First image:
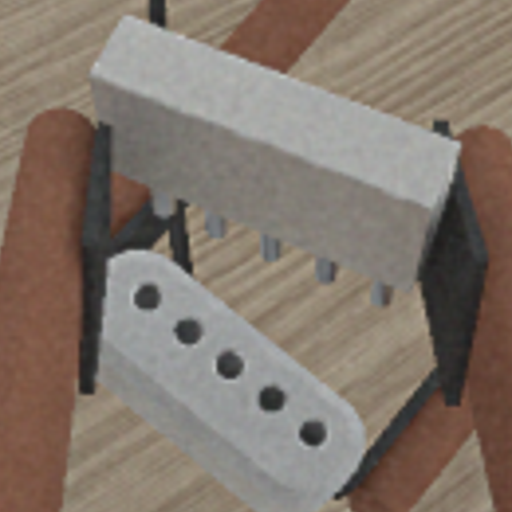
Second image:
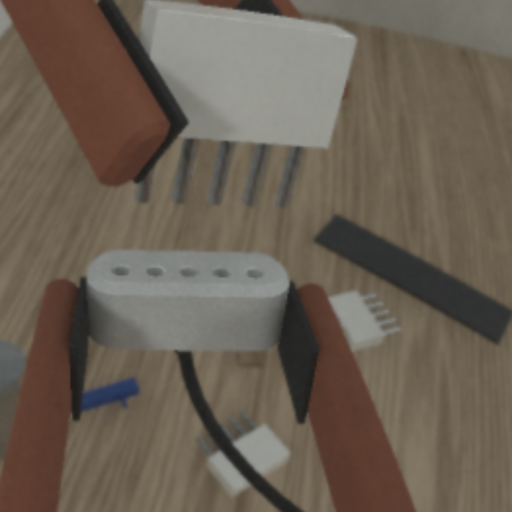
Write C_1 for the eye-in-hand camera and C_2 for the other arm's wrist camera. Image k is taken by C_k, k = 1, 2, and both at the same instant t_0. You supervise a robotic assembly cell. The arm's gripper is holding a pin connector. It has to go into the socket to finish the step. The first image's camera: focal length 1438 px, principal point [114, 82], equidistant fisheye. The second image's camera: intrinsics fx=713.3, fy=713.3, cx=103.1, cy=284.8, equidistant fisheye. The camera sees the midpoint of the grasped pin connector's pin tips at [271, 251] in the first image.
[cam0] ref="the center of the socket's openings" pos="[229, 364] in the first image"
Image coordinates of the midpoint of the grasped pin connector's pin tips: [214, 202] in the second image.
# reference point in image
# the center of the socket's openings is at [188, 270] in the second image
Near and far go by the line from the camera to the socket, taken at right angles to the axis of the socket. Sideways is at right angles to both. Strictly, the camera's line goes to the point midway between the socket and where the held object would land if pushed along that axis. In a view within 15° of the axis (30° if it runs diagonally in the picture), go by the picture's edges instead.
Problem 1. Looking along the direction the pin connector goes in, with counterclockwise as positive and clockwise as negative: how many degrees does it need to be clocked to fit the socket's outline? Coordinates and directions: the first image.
-14°
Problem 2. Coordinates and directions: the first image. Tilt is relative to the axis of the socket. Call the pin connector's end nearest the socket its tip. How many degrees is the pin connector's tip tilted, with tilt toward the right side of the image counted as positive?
8°
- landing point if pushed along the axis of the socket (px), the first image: [253, 300]
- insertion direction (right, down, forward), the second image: [0.01, 0.83, 0.56]
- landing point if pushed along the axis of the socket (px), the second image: [207, 294]
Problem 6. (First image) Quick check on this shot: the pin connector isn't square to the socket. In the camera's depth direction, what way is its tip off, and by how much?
Toward the camera, 2°
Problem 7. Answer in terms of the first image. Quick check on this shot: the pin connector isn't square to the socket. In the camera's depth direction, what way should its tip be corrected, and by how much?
Away from the camera, 2°
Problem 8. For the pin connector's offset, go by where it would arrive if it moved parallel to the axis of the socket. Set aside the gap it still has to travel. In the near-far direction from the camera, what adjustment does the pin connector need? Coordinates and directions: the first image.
Move it nearer the camera.
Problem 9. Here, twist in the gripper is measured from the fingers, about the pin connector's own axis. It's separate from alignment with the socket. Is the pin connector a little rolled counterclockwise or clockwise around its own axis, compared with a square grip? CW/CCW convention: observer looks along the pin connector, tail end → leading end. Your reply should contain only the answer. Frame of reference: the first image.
clockwise
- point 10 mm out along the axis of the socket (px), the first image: [236, 348]
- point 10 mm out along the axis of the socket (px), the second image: [190, 234]
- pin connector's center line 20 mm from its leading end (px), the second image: [234, 113]
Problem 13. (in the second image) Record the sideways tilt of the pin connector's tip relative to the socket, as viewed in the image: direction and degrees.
Left, 8°
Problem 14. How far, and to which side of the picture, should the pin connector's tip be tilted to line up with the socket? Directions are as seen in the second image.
8° to the right
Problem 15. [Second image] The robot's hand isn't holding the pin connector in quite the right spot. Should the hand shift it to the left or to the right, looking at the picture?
It should shift it to the left.
